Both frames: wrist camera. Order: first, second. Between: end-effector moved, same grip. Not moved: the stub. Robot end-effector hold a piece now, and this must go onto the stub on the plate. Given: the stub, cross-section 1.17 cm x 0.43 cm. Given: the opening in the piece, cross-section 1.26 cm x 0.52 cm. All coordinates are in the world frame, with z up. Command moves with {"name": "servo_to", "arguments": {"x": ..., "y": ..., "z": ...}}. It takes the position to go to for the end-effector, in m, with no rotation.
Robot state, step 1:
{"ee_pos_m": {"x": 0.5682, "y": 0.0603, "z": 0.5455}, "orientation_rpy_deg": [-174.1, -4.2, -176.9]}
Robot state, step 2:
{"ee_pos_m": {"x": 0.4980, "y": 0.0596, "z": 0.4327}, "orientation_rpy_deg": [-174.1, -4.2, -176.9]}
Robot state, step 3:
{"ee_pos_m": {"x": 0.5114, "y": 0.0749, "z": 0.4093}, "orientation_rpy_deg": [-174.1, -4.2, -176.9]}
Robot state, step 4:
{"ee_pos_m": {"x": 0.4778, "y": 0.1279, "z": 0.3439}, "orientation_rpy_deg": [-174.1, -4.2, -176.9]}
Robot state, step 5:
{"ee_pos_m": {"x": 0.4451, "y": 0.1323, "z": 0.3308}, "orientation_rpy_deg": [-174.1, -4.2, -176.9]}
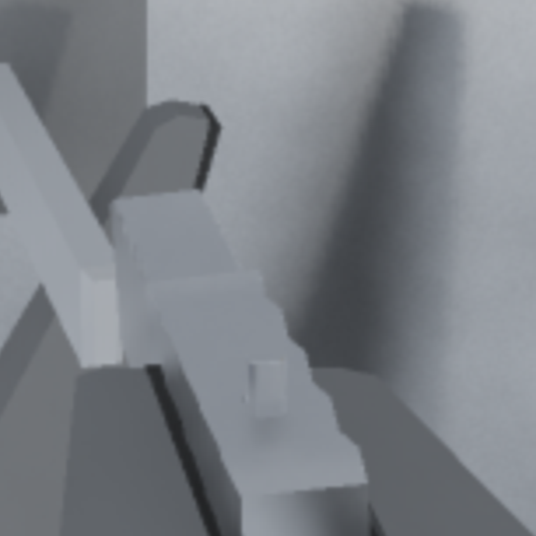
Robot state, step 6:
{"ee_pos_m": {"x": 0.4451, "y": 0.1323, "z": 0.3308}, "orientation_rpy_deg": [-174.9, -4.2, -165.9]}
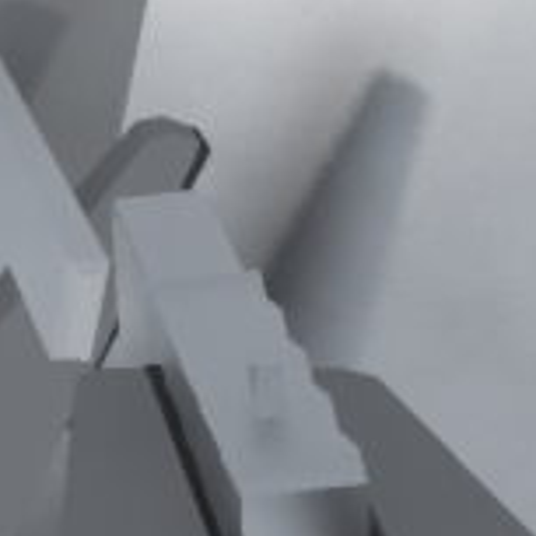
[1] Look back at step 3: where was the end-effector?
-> {"x": 0.5114, "y": 0.0749, "z": 0.4093}
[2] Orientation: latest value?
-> [-174.9, -4.2, -165.9]
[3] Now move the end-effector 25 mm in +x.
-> {"name": "servo_to", "arguments": {"x": 0.4701, "y": 0.1323, "z": 0.3308}}
